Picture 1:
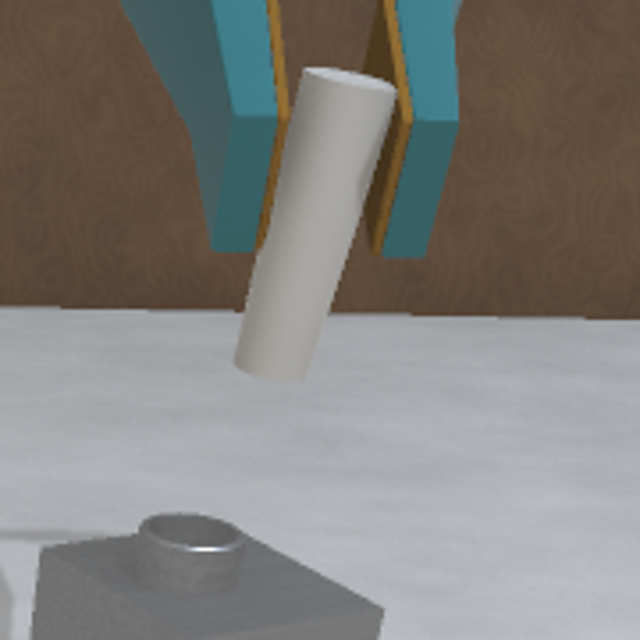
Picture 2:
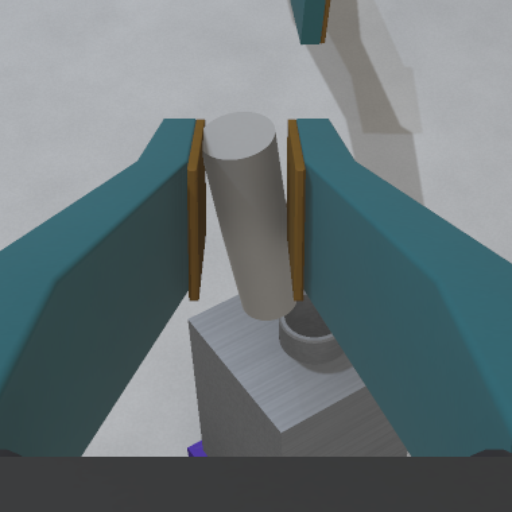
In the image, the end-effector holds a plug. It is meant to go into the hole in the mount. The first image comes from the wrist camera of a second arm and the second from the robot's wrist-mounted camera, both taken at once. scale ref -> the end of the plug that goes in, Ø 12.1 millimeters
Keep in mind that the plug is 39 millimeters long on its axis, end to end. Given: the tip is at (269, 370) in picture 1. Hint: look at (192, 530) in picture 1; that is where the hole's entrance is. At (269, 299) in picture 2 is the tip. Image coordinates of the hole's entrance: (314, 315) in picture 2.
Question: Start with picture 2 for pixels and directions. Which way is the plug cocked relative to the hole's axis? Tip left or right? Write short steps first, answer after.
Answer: Tip at (269, 299)
30 mm back along its center line: (245, 178)
If it were straight, that would be at (263, 176)
The difference has a component of 18.6 px left
At about 5.89 px/mm, that's 18.6 / 5.89 = 3.2 mm
Its tail end leans asin(3.2 / 30) = 6° that way, so its tip points right
So: Right

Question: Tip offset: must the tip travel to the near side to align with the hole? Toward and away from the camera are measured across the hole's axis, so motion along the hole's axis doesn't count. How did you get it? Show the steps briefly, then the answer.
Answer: Picture 2: tip at (269, 299), hole at (314, 315)
Picture 1: tip at (269, 370), hole at (192, 530)
Let g be the gap along the axis, d the offset away from picture 2's camera, and s the offset to the right in picture 2
s ≈ -8.7 mm
In picture 2 it looks 2.8 mm out along the axis: 0.68 g + 0.73 d + 0.02 s = 2.8
In picture 1 it looks 23.2 mm out along the axis: 0.95 g - 0.32 d - 0.04 s = 23.2
Solving: g = 19.4 mm, d = -14.0 mm
So: No

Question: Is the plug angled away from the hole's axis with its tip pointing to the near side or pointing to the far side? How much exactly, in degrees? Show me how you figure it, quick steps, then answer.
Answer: If it were straight, the plug would be seen about 44° from end-on
It's seen about 44° from end-on
Its tail end leans 44 - 44 = 0°
So: 0°
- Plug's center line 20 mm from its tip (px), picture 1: (309, 226)
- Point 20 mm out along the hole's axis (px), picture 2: (313, 244)
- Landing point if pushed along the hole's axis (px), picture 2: (272, 368)
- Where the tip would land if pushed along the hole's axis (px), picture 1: (246, 502)

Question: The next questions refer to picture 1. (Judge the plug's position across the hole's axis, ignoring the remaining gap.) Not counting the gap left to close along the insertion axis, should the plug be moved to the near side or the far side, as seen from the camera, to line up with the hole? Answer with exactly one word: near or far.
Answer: near
